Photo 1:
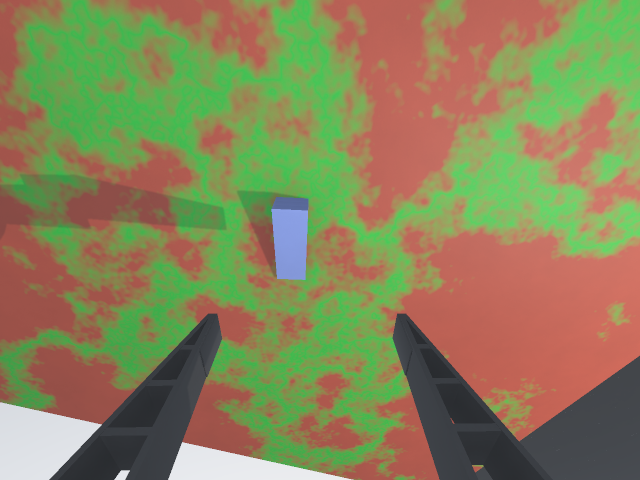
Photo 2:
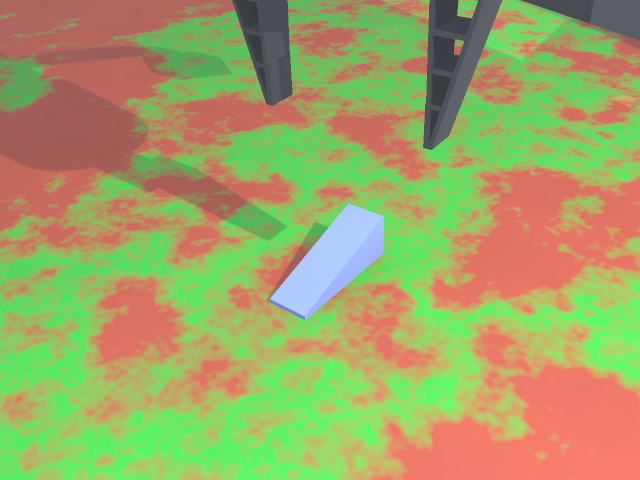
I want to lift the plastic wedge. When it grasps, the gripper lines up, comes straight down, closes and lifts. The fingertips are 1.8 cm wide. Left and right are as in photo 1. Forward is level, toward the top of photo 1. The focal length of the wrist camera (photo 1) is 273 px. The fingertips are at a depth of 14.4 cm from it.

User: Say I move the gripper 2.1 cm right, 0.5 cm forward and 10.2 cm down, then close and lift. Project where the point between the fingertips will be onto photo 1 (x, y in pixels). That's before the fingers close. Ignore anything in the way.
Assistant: [334, 234]

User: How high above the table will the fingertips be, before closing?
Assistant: 0.6 cm

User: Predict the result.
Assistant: A finger hits the plastic wedge on the way in.
